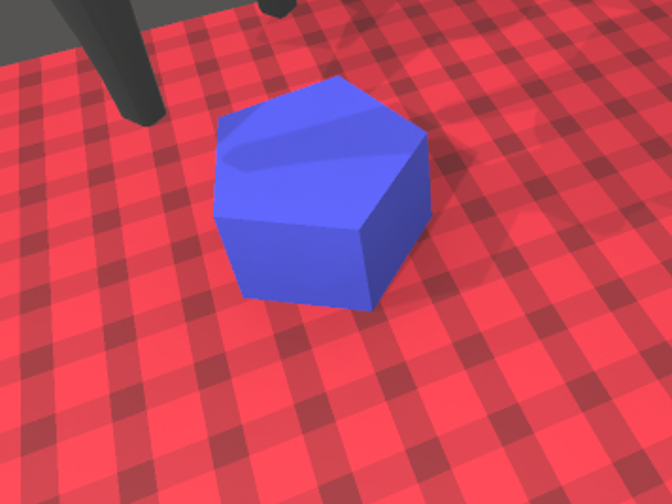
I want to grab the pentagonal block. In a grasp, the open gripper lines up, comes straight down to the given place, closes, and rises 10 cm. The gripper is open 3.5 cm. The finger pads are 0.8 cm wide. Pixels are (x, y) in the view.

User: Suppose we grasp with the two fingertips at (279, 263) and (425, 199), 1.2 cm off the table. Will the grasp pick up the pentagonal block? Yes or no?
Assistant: No
